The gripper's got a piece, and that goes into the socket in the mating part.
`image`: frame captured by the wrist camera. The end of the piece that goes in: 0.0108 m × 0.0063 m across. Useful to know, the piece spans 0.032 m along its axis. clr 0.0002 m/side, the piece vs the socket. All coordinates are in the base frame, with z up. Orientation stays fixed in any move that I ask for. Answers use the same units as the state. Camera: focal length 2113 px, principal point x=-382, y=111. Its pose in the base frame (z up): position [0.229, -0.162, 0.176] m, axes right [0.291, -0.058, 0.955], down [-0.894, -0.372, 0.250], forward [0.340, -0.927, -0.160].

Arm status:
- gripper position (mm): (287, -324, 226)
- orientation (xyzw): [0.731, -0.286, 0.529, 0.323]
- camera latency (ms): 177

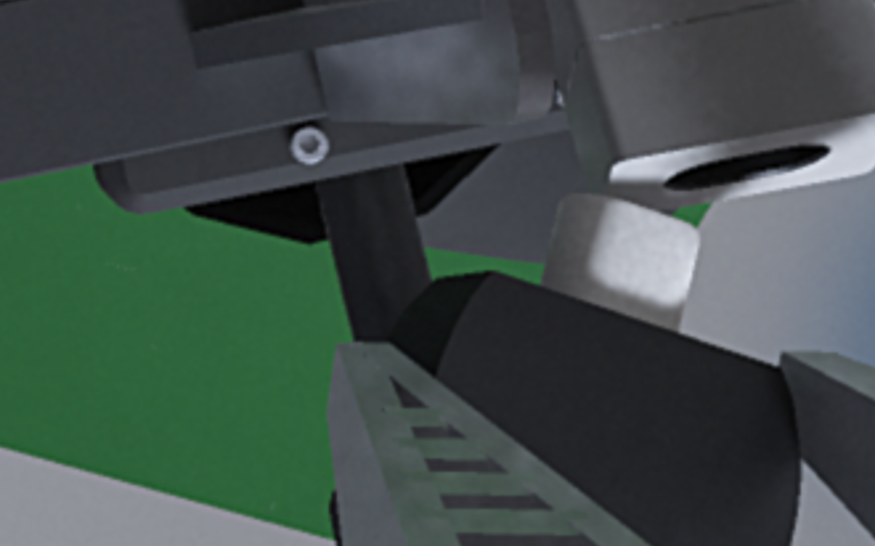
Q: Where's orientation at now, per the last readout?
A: [0.731, -0.286, 0.529, 0.323]

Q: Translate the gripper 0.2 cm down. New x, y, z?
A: (287, -324, 224)
